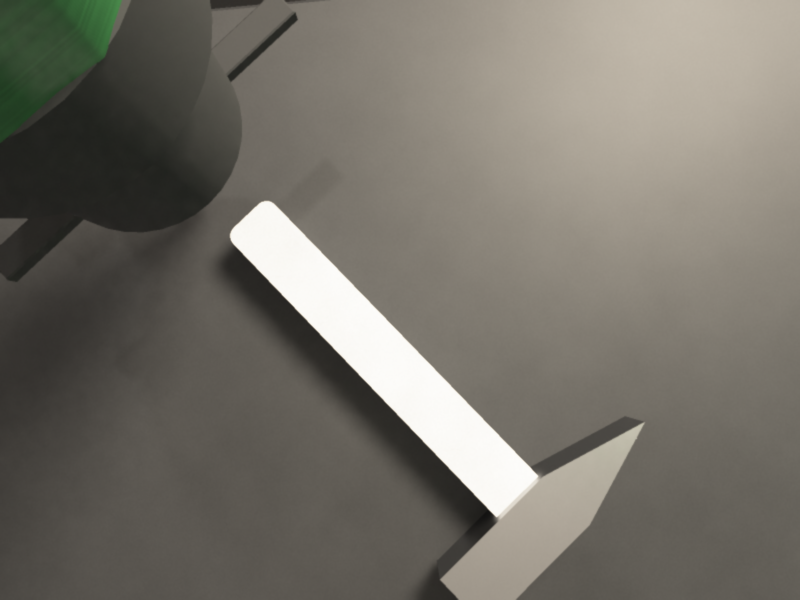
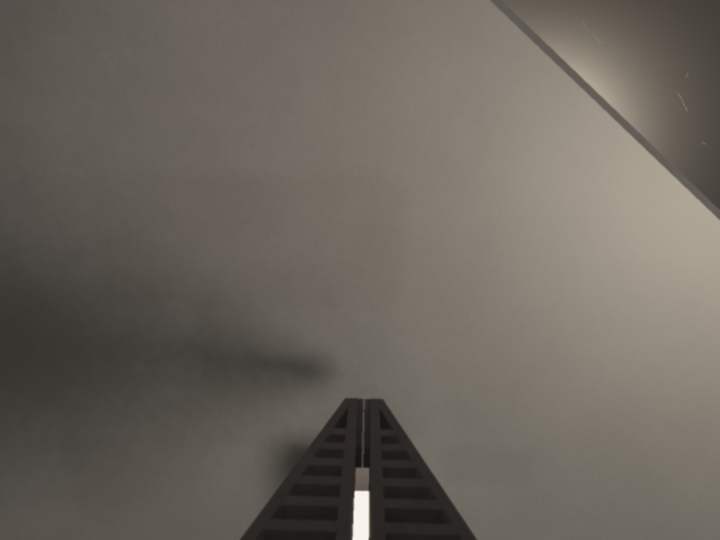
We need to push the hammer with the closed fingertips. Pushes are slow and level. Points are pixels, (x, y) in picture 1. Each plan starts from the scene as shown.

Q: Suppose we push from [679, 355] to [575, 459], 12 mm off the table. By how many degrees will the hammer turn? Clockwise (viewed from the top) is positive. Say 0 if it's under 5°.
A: 11

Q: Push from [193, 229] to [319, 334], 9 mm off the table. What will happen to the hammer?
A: It slides along with almost no turn.

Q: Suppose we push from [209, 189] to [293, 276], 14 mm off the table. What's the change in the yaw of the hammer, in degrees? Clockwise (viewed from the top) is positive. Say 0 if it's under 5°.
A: 0

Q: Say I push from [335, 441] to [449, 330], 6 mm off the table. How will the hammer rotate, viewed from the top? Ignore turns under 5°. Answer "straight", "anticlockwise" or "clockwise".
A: clockwise

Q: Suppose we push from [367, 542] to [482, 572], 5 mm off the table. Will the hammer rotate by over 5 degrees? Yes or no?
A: Yes

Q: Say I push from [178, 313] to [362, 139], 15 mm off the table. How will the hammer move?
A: It slides, and turns clockwise by about 25° (seen from above).

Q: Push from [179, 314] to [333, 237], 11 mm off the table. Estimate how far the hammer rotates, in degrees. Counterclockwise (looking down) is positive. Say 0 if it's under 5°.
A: -15

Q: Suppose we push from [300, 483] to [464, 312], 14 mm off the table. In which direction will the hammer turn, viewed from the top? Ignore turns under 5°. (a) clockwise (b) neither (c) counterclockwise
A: a
